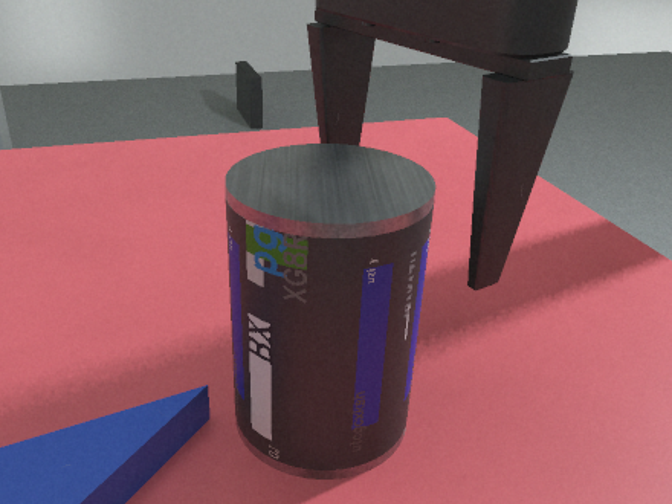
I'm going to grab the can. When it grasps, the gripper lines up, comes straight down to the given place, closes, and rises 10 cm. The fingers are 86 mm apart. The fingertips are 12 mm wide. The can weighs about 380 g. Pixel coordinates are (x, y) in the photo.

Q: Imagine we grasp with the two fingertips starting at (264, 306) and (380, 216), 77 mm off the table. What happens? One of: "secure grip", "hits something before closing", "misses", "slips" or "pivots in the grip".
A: secure grip
